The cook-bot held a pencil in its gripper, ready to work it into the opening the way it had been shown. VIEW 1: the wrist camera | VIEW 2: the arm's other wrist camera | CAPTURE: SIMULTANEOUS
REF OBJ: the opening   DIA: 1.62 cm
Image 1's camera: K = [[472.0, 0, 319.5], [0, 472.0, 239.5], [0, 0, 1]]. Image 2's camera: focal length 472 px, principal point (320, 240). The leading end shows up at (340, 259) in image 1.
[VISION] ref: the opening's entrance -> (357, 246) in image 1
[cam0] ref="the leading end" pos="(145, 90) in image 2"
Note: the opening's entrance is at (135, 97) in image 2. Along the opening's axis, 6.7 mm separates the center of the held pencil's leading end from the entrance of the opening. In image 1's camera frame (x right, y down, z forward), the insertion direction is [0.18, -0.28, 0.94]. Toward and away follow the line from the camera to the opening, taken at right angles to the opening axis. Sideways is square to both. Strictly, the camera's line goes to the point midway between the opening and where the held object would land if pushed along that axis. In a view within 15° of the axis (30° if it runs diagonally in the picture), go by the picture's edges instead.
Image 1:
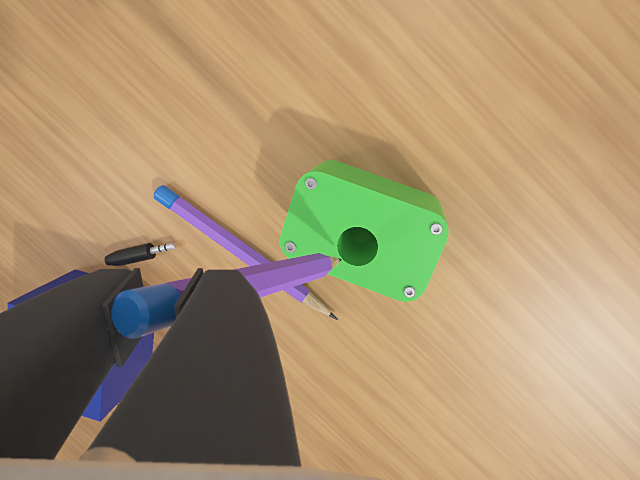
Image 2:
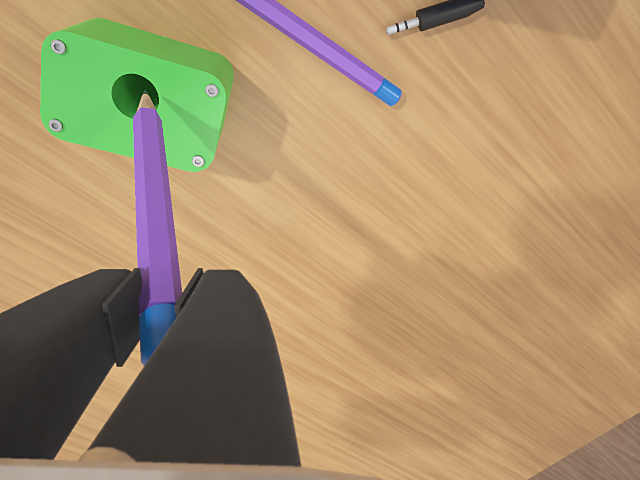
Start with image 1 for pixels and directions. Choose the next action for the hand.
Swing the pencil's rear end 15.6 degrees right and 7.6 degrees farther from the camera, pivoting on its leading end. Move the pencil 4.1 mm right and 5.4 mm closer to the camera. Then push it straight in.
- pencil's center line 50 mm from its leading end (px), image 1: (282, 275)
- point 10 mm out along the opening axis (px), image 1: (354, 254)
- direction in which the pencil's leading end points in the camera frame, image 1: [0.38, -0.05, 0.92]
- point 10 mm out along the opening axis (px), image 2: (128, 104)
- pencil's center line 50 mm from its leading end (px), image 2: (151, 174)
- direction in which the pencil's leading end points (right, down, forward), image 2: [-0.29, -0.66, 0.69]
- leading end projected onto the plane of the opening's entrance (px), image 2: (149, 86)
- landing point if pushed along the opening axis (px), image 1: (342, 254)
